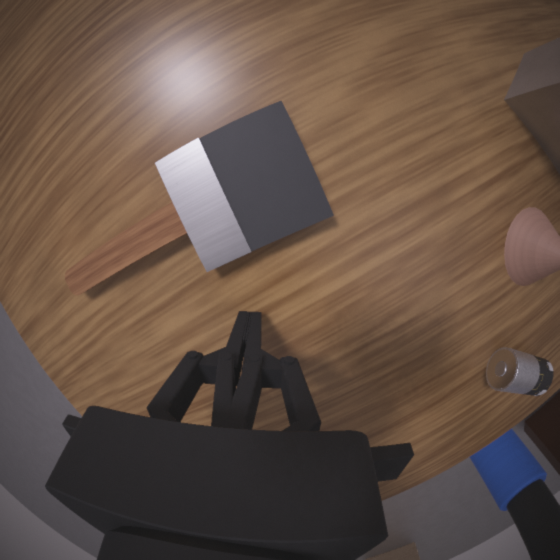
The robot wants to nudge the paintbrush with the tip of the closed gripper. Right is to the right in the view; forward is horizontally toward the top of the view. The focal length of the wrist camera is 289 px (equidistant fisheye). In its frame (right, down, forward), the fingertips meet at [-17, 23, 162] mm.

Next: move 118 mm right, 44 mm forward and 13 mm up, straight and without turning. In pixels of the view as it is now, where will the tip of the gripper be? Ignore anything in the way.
[464, 251]

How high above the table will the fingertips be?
19 mm

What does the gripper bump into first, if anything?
Nothing

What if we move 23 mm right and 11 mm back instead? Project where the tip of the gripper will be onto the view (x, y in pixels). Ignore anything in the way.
[290, 337]
